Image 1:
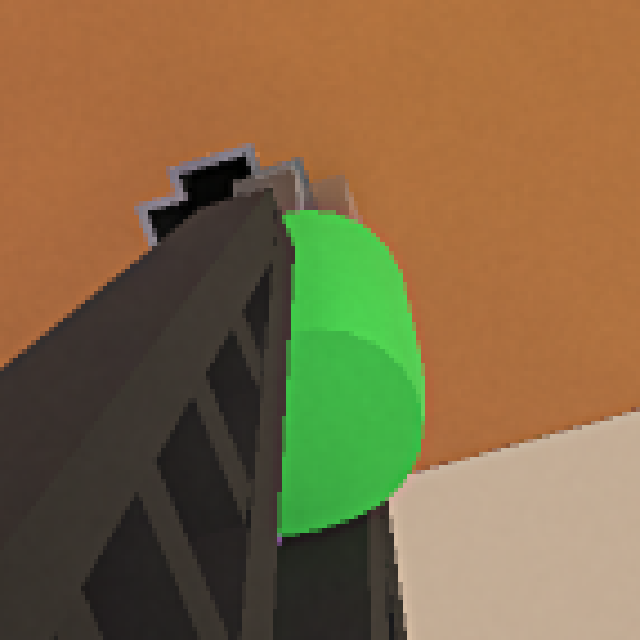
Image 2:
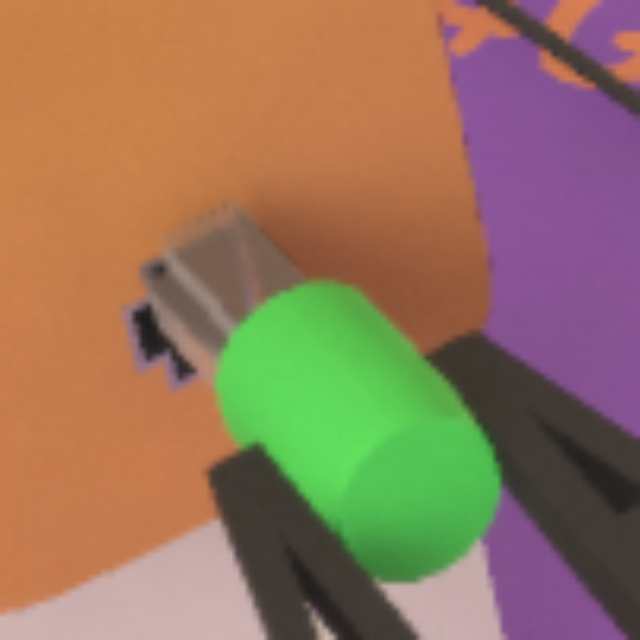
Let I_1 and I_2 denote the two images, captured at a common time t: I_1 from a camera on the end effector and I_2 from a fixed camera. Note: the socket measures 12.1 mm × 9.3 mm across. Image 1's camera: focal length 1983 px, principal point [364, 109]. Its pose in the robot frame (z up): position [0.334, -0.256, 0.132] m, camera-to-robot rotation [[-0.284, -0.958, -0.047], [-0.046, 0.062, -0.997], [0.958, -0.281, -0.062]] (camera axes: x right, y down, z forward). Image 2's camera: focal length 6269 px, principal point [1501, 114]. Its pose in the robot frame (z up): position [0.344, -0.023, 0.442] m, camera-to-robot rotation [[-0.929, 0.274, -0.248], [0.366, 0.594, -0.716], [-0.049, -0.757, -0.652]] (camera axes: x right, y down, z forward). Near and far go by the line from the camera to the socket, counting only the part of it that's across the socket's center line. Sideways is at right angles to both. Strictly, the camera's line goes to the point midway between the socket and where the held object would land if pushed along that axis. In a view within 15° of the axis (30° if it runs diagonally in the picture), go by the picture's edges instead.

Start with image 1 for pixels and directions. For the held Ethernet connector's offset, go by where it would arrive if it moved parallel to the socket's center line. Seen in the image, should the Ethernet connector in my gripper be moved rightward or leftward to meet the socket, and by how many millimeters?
Leftward, 4.1 mm
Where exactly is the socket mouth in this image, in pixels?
[234, 230]
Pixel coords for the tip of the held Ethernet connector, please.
[286, 234]
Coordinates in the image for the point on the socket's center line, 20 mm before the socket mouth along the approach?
[223, 333]
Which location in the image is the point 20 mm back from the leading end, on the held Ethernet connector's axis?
[294, 335]
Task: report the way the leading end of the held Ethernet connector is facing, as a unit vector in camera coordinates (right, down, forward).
[-0.06, -0.29, 0.96]
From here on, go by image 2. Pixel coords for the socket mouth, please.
[203, 307]
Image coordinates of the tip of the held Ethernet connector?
[212, 272]
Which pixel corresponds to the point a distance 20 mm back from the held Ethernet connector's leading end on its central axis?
[329, 400]
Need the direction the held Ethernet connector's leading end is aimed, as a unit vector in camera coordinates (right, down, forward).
[-0.58, -0.48, 0.66]
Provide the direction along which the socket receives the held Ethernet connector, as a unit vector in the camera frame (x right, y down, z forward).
[-0.58, -0.51, 0.63]
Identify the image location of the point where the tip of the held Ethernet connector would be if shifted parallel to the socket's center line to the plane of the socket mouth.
[206, 264]
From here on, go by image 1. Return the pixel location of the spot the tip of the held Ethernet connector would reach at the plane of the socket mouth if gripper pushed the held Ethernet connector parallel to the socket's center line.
[286, 228]
